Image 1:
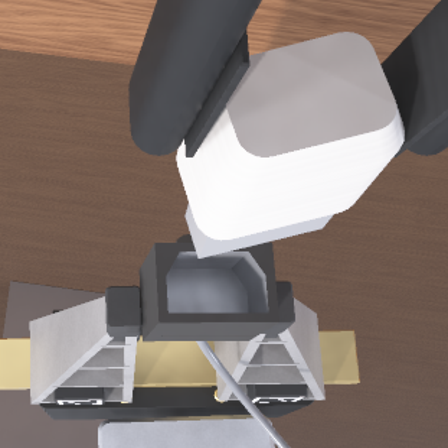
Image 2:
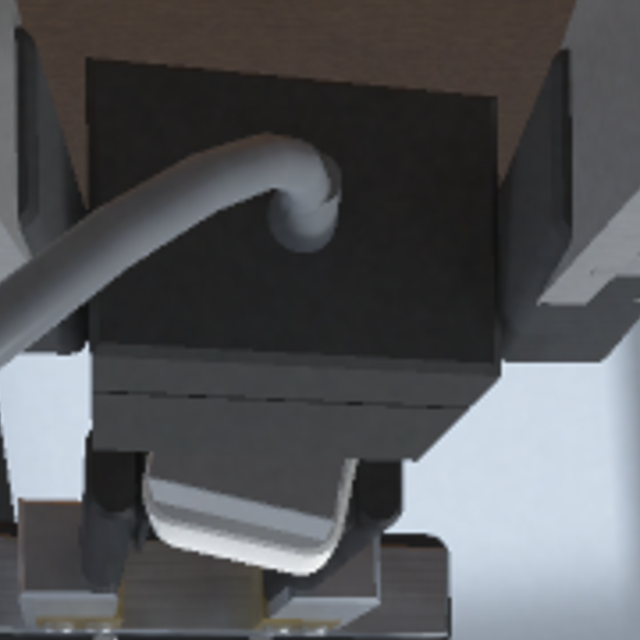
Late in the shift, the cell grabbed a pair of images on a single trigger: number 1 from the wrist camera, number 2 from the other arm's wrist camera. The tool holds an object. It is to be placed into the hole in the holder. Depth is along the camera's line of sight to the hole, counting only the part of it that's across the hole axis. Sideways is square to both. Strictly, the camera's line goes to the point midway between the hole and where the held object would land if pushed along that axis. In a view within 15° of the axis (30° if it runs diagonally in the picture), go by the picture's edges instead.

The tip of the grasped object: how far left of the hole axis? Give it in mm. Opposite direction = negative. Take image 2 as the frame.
-3.3

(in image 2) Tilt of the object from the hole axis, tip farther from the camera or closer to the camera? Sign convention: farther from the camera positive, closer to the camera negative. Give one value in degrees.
-4

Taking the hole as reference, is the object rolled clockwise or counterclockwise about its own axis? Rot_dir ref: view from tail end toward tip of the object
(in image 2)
Counterclockwise

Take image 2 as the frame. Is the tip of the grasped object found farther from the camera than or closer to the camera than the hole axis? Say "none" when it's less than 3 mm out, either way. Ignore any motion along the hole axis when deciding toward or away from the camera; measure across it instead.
Farther

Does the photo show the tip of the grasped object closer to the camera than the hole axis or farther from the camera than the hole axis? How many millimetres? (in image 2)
4.2 mm farther

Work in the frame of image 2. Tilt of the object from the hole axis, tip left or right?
Left

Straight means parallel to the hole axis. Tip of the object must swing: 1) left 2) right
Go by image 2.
2
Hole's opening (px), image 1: (216, 281)
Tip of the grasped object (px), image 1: (247, 208)
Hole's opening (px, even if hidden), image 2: (257, 342)
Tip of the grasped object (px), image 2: (253, 442)
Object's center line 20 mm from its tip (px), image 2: (250, 475)
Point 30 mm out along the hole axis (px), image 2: (224, 432)
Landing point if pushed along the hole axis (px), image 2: (311, 314)
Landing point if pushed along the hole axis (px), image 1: (195, 271)
